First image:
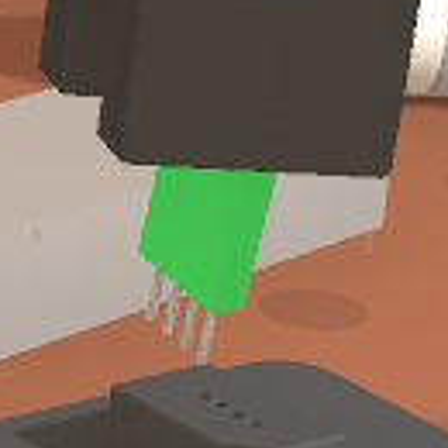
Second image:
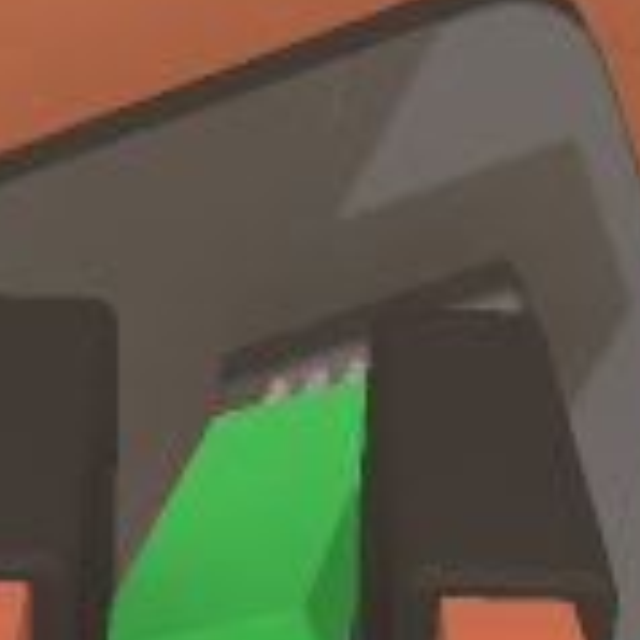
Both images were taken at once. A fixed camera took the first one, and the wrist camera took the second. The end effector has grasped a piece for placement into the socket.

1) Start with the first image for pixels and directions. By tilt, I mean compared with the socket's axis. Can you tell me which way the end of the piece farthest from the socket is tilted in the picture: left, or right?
Right
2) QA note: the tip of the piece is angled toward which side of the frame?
Left
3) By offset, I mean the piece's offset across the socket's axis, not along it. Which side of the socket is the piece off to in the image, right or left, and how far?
Left, 5.3 mm
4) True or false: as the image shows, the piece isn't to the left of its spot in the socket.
False
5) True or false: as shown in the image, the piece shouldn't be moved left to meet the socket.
True
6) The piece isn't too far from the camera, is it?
No, it isn't.
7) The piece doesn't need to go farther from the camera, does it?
Yes, it does.
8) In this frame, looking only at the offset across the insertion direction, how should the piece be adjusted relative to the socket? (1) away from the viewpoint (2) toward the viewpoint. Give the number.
1
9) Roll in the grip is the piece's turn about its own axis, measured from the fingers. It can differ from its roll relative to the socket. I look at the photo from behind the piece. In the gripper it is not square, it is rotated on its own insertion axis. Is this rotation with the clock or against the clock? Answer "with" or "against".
against
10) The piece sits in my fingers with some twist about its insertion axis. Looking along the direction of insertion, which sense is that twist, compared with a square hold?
Counterclockwise
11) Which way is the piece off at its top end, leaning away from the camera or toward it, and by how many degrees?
Toward the camera, 9°
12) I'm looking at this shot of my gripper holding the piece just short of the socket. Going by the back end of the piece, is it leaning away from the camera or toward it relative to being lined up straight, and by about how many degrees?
Toward the camera, 9°
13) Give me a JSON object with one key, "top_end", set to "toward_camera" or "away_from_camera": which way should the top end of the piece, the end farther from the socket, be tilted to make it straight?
{"top_end": "away_from_camera"}
